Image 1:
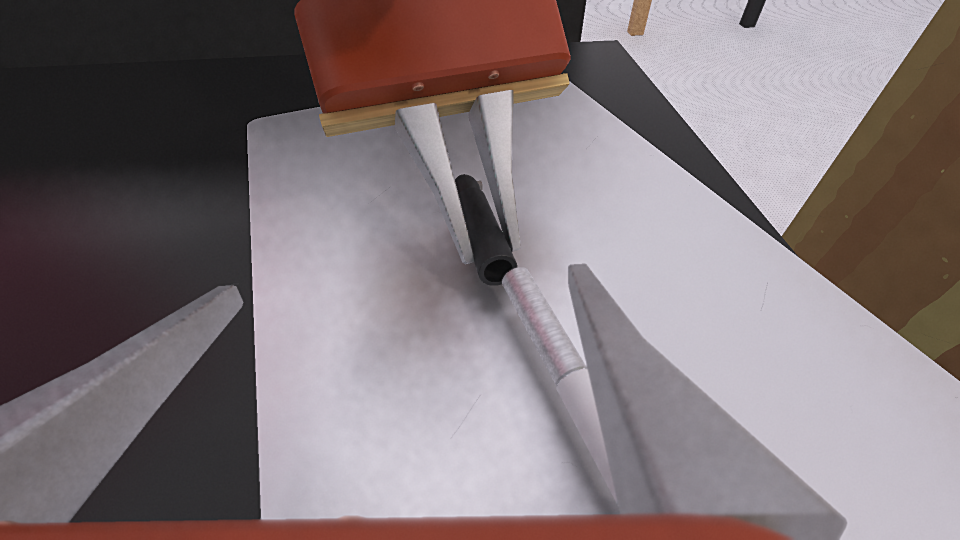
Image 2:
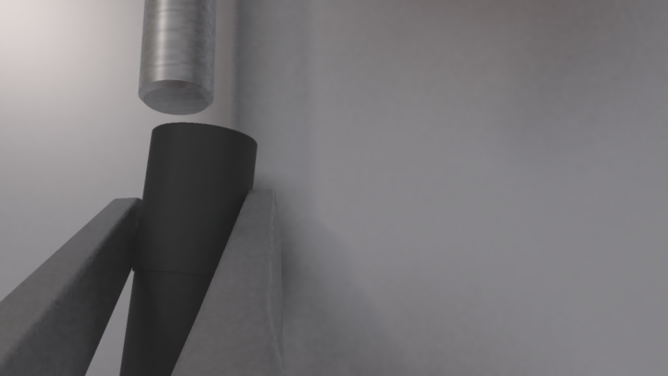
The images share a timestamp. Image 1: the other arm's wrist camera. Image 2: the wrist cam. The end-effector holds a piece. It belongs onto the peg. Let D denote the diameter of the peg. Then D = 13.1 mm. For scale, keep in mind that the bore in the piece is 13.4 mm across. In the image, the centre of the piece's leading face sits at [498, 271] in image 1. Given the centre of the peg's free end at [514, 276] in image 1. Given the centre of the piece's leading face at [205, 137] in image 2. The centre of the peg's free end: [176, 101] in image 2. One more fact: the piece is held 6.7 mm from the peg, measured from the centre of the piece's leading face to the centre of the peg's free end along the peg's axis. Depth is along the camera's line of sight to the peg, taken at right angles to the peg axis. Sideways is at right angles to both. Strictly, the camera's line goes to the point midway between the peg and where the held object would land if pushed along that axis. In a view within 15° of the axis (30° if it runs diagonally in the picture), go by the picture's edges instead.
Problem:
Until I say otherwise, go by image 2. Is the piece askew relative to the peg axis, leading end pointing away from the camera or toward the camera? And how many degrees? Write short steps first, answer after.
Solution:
If it were straight, the piece would be seen about 67° from end-on
It's seen about 75° from end-on
Its back end leans 75 - 67 = 8° away from the camera, so its leading end points toward the camera
Answer: toward, 8°
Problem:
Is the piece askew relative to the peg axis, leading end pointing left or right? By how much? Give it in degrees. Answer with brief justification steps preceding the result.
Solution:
Leading end at [205, 137]
30 mm back along its center line: [183, 311]
If it were straight, that would be at [200, 310]
The difference has a component of 15.8 px left
At about 6.27 px/mm, that's 15.8 / 6.27 = 2.5 mm
Its back end leans asin(2.5 / 30) = 5° that way, so its leading end points right
Answer: right, 5°
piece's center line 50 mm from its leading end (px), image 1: [474, 212]
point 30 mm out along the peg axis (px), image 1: [490, 233]
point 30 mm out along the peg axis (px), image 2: [168, 269]
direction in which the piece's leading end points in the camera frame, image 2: [0.08, -0.98, 0.21]
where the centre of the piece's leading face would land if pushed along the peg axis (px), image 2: [206, 102]
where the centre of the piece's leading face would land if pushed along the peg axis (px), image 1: [503, 281]
